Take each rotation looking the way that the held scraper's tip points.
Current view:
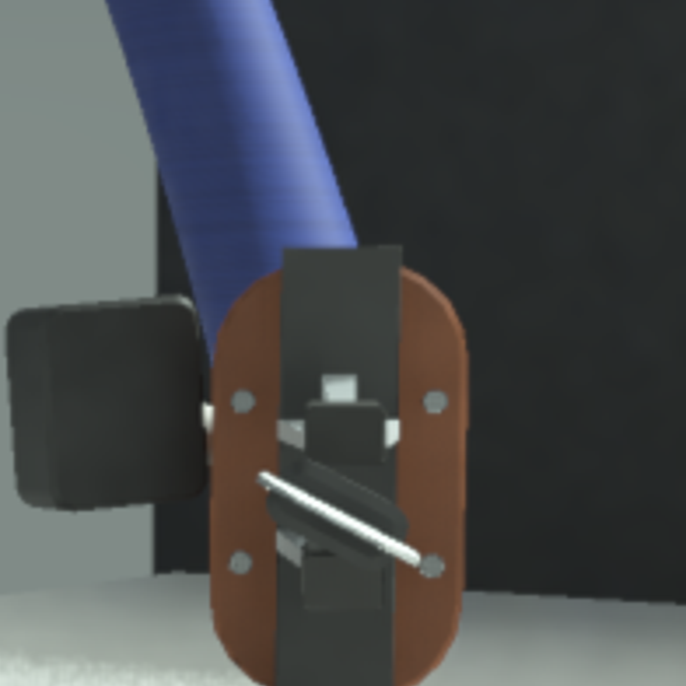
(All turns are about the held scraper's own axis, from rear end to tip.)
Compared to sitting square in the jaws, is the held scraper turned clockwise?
No
